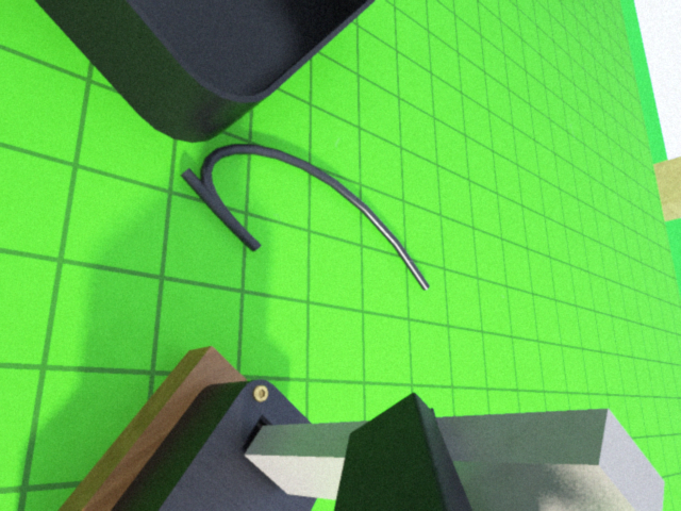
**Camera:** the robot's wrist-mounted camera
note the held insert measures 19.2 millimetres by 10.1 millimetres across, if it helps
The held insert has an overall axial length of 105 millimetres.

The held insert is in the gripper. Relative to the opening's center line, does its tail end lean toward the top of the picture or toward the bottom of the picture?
up
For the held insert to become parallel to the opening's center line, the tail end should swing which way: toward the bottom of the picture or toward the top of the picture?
down
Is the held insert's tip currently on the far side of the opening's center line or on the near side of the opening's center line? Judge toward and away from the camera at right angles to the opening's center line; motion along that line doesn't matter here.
near side
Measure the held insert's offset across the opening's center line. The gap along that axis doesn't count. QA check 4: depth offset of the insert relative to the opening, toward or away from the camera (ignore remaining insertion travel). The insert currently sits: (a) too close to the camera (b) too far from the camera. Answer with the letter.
a
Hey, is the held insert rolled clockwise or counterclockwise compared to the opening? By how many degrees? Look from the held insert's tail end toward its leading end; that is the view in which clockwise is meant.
clockwise, 1°
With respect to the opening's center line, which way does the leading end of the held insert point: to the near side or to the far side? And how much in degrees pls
far side, 3°
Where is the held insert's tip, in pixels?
(275, 459)
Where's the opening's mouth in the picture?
(273, 452)
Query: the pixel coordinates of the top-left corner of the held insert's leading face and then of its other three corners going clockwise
(263, 425), (304, 464), (287, 493), (244, 454)
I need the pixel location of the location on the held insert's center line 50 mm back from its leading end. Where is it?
(390, 464)
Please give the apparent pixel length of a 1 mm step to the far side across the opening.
2.7
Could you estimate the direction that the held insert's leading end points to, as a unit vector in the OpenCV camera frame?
[-0.63, 0.27, 0.73]
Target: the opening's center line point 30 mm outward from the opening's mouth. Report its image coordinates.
(338, 457)
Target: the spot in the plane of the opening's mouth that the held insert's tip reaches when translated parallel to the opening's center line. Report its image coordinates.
(270, 459)
